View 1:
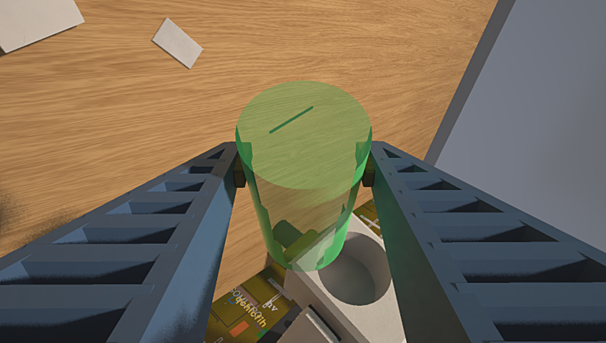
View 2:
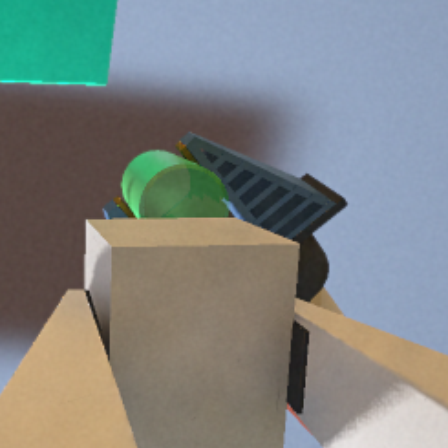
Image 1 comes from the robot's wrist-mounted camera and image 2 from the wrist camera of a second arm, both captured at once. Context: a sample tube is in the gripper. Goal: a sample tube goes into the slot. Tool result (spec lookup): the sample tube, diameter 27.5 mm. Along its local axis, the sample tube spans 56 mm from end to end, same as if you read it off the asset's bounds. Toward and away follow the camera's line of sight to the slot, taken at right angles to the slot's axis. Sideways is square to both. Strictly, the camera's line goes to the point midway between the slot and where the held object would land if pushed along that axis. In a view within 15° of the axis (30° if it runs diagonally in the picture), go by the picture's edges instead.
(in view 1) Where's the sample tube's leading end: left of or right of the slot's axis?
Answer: left
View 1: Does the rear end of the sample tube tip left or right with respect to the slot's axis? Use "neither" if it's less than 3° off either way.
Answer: left
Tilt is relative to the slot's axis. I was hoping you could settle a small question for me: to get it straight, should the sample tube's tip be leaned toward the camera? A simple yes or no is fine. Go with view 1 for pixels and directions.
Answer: Yes
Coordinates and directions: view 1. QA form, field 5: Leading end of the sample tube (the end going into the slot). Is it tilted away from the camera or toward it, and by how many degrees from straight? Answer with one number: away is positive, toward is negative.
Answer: 7°
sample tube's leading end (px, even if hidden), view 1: x=304, y=232
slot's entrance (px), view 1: x=354, y=266
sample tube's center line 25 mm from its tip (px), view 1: x=304, y=198
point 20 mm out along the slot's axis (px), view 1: x=367, y=246
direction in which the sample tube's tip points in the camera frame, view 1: [0.00, 0.52, 0.85]
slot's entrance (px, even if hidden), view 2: x=155, y=288
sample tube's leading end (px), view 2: x=184, y=208
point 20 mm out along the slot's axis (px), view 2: x=136, y=268
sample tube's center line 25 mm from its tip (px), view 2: x=169, y=196
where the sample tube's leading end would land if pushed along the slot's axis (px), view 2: x=219, y=224
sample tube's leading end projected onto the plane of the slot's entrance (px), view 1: x=297, y=261
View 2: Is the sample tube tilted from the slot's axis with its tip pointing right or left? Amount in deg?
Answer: left, 8°
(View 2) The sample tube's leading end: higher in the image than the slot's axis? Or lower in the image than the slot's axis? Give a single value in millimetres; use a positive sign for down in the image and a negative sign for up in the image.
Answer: -16.8
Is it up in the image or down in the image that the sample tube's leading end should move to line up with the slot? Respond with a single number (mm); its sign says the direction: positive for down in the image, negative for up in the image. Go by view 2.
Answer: 16.8
